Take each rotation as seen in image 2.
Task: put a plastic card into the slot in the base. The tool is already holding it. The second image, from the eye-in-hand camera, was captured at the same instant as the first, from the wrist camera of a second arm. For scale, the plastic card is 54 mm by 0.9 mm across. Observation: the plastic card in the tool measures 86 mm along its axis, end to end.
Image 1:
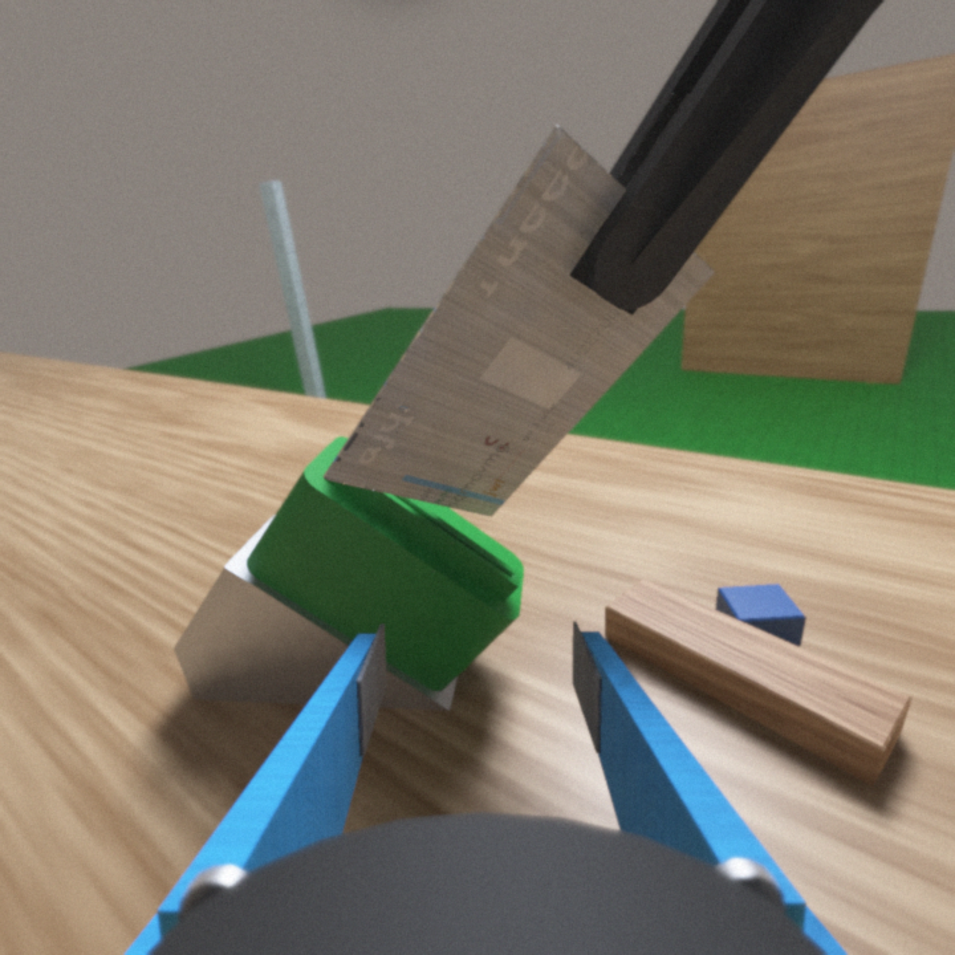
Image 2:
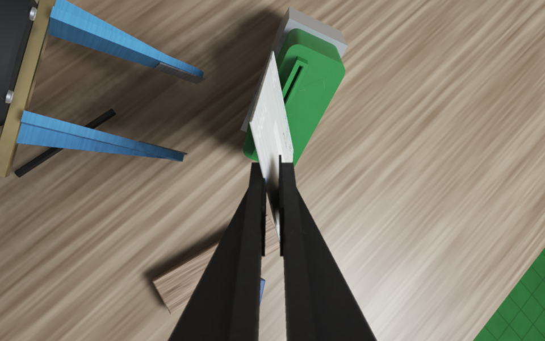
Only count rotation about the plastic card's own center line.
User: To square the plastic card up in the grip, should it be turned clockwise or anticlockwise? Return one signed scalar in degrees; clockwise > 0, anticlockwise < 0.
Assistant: 12

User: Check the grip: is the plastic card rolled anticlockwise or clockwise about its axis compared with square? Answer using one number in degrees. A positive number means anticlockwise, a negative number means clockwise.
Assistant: 12
